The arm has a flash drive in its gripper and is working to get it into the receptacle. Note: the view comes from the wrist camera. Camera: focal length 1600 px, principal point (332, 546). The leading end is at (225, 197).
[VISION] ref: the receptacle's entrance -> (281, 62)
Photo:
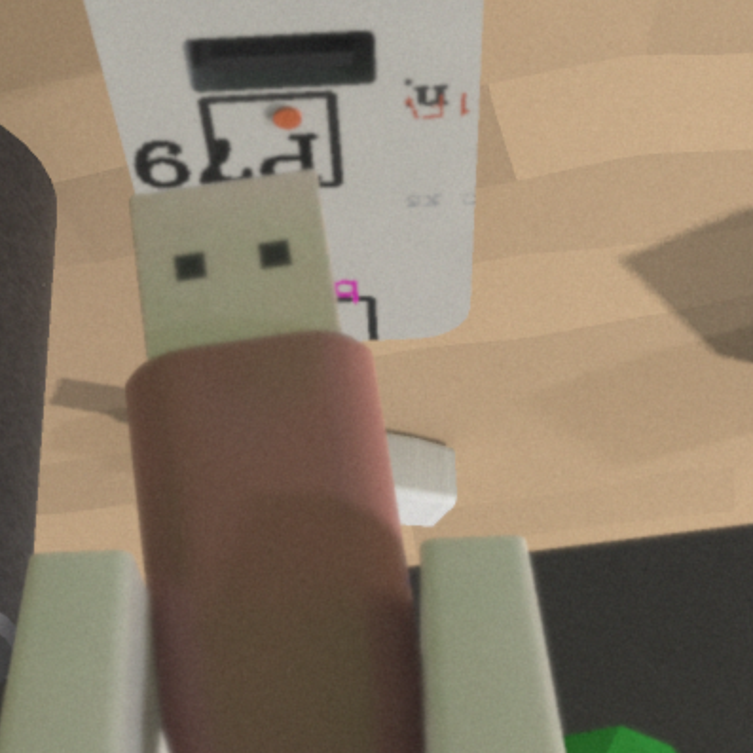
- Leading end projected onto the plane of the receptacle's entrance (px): (227, 66)
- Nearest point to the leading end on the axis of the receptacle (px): (281, 193)
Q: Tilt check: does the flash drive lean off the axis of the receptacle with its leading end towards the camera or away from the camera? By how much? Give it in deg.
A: Towards, 7.2°
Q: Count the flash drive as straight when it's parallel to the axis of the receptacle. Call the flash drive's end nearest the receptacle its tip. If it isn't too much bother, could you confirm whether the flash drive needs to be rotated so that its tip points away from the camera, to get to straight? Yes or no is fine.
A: Yes
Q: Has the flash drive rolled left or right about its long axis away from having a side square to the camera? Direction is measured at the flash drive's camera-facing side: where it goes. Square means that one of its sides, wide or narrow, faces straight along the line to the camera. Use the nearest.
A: Left
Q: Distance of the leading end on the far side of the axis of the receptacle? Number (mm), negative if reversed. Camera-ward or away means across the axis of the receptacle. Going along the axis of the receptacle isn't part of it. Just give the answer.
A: +0.5
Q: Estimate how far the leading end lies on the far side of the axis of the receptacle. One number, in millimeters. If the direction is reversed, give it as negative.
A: +0.5
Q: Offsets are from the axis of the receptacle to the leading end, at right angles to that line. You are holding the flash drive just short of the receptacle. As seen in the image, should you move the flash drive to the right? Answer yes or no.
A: Yes
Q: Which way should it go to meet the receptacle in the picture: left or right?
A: Right
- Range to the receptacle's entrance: 11.2 cm
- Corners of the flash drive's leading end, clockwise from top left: (127, 193), (316, 165), (319, 201), (138, 228)
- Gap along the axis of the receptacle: 10.9 mm
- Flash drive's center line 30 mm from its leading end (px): (286, 647)
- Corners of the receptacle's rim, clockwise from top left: (181, 39), (374, 29), (377, 84), (191, 93)
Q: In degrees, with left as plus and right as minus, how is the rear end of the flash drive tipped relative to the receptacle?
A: -7.4°
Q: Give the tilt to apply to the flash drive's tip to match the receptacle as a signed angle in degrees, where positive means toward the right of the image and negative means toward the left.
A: +7.4°
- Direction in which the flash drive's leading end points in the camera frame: [-0.14, -0.94, 0.30]
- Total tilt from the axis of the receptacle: 10.3°
